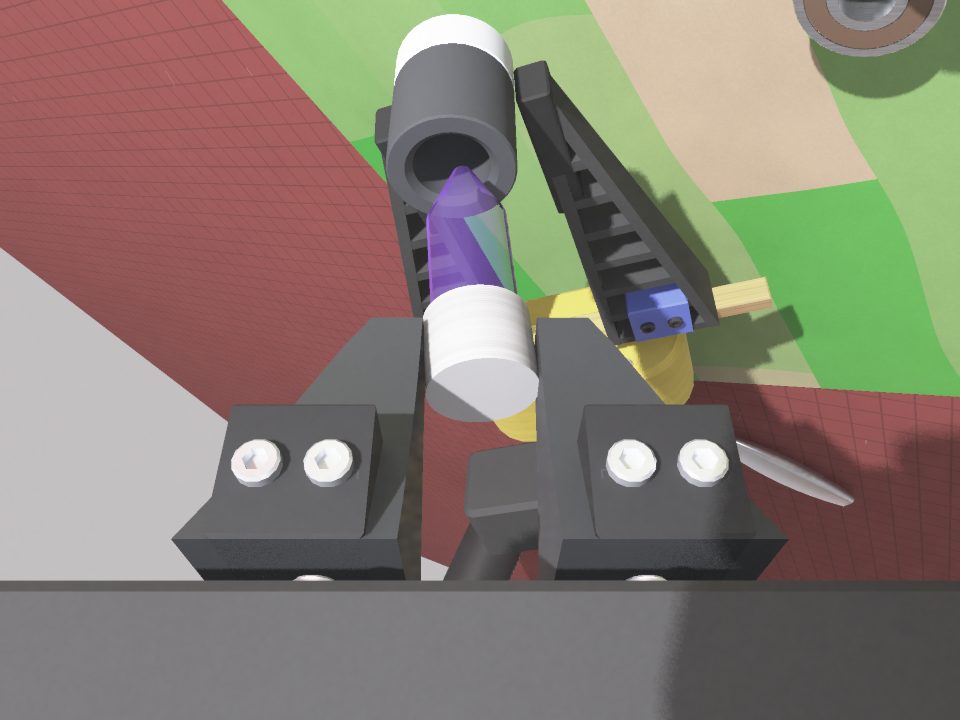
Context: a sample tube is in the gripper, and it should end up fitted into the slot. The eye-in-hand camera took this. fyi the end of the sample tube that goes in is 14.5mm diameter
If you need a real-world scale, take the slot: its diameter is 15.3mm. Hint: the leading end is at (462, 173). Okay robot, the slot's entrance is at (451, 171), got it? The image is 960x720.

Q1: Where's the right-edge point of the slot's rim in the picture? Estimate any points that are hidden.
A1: (491, 172)
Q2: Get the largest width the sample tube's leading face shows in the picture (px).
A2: 19 px
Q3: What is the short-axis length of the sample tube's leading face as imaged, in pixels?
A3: 15 px
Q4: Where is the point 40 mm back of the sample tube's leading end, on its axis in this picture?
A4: (478, 340)
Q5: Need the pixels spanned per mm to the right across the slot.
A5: 5.2
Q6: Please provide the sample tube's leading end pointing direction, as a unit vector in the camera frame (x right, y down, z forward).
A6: [-0.08, -0.81, 0.59]
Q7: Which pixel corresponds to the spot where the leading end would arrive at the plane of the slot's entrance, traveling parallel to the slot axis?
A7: (462, 164)
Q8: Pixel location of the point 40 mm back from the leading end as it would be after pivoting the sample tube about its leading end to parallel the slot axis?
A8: (458, 341)
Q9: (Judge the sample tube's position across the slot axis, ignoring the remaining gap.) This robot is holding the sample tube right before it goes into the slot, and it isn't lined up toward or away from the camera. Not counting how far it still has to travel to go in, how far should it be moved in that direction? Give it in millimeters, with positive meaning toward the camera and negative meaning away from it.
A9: -1.8 mm
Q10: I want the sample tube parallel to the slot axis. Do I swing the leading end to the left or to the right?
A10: right
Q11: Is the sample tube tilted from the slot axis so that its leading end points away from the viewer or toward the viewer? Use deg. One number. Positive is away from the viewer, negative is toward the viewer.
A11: 0
